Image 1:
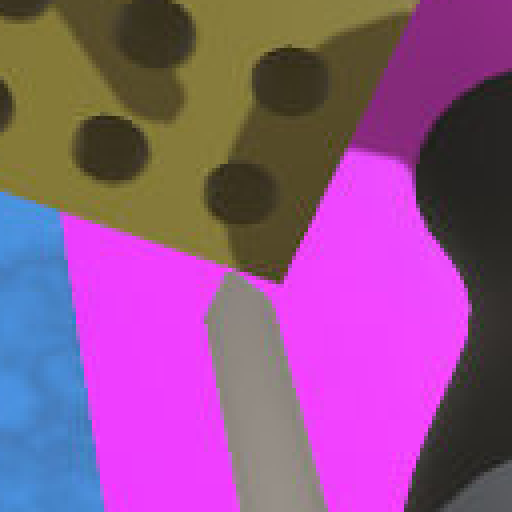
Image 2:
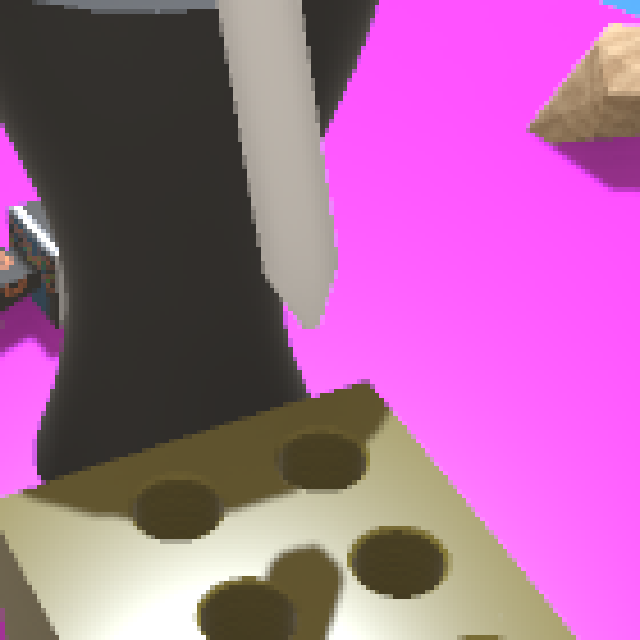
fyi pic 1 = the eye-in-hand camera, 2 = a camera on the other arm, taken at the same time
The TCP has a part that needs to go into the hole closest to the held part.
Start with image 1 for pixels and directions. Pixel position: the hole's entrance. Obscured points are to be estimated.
(240, 196)

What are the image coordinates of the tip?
(231, 277)

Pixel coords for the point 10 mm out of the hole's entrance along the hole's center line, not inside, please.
(234, 235)

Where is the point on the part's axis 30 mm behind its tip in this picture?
(267, 438)

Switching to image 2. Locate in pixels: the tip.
(310, 325)

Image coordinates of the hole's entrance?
(322, 458)

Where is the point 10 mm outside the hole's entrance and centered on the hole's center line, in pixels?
(324, 400)

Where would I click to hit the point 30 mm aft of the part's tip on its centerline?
(274, 96)

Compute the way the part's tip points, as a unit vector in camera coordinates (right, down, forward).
[0.14, 0.79, 0.59]

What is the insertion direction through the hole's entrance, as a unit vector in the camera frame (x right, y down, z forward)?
[-0.02, 0.70, 0.71]

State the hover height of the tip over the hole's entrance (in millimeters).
23 mm

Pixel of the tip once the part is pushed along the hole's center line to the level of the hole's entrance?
(307, 464)

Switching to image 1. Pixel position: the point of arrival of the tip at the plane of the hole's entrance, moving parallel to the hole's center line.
(244, 183)

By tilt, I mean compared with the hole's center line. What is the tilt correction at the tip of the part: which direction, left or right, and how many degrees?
Right, 13°

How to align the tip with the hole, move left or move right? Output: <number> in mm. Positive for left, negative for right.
0

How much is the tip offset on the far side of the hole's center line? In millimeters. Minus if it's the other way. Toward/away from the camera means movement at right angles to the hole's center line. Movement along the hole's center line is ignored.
-2

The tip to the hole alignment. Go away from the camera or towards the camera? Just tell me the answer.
away
